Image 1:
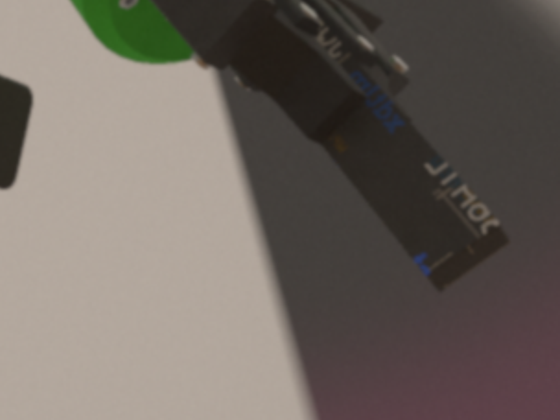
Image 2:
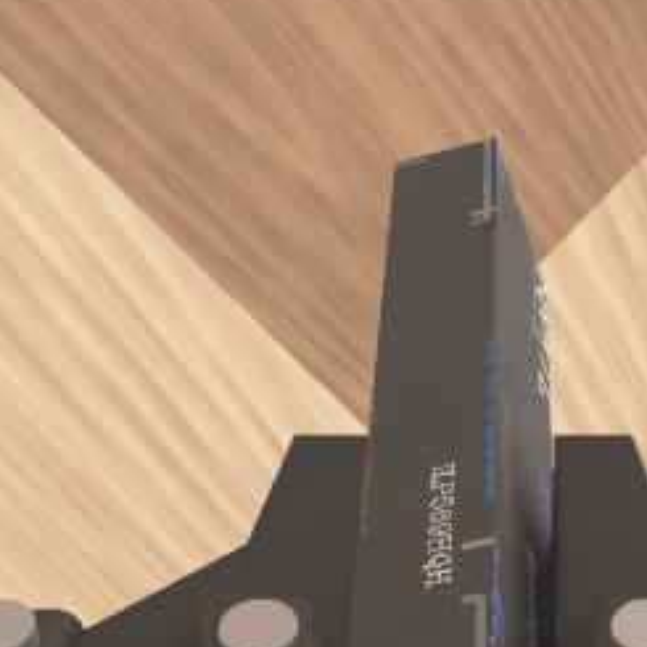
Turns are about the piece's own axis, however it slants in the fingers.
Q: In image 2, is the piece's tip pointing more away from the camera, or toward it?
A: Away
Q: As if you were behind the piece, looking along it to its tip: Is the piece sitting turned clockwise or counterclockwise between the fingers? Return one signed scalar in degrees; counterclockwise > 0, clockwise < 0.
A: 16
